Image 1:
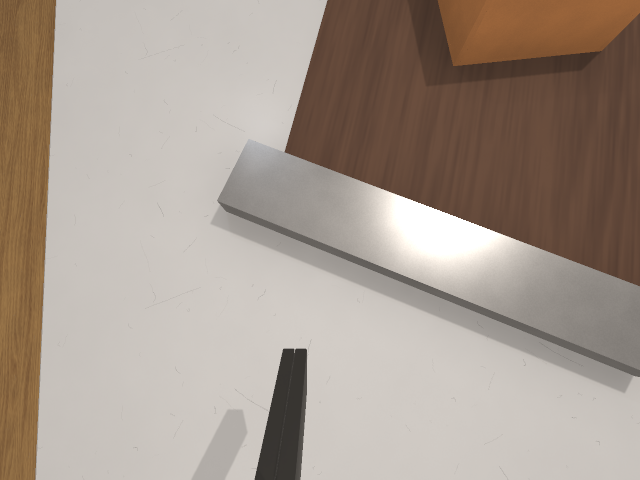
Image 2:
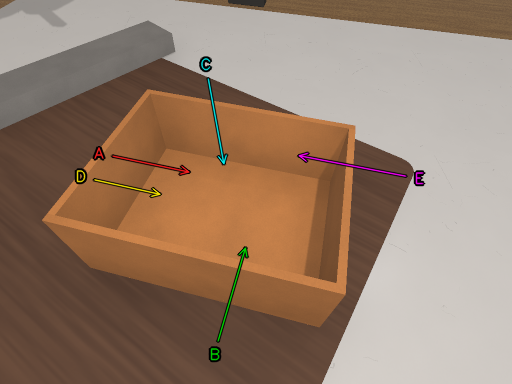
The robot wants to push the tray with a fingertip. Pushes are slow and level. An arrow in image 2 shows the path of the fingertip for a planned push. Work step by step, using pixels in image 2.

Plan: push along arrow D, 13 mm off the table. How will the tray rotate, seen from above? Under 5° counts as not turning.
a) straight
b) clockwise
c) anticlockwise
Center of mass: [225, 202]
Path: [94, 179] to [159, 194]
The line of the push goes through the center of mass.
That leaves almost no lever to turn it.
Answer: a
